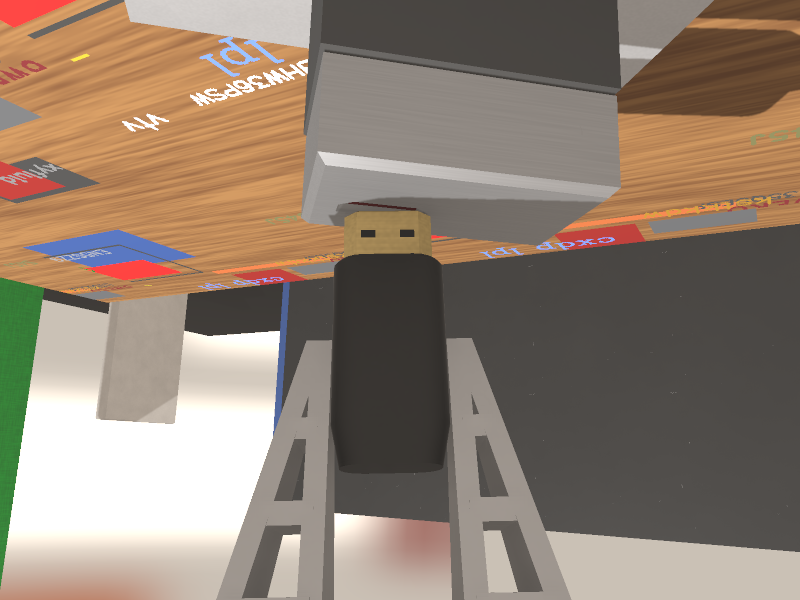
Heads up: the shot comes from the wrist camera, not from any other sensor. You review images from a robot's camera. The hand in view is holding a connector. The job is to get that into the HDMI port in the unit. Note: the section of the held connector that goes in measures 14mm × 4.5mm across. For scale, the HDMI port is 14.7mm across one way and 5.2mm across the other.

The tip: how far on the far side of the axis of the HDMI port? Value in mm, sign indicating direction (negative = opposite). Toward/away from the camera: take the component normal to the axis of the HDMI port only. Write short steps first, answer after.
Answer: Tip at [387, 217], HDMI port at [382, 210]
Gap along the axis ≈ 0.8 mm
Pushed straight in, it lands at [387, 212]
Its miss has a component of 2.1 px away from the camera
Scale that way ≈ 2.1 px/mm
Offset = 2.1 / 2.1 = 1.0 mm
=> +1.0

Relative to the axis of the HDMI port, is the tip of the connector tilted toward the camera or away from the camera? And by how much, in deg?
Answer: away, 11°

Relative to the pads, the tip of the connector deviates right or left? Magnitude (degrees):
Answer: 0°

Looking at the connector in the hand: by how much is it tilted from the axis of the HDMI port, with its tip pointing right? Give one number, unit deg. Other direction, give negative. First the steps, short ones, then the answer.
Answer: Tip at [387, 217]
30 mm back along its center line: [390, 395]
If it were straight, that would be at [381, 402]
The difference has a component of 8.5 px right
At about 6.67 px/mm, that's 8.5 / 6.67 = 1.3 mm
Its tail end leans asin(1.3 / 30) = 2° that way, so its tip points left
=> -2

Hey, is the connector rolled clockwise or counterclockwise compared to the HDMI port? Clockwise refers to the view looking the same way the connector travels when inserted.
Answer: counterclockwise

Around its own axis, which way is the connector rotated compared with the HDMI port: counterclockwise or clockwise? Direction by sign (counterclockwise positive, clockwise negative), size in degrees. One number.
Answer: +12
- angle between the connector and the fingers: 0°
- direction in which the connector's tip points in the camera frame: [-0.02, -0.92, 0.40]
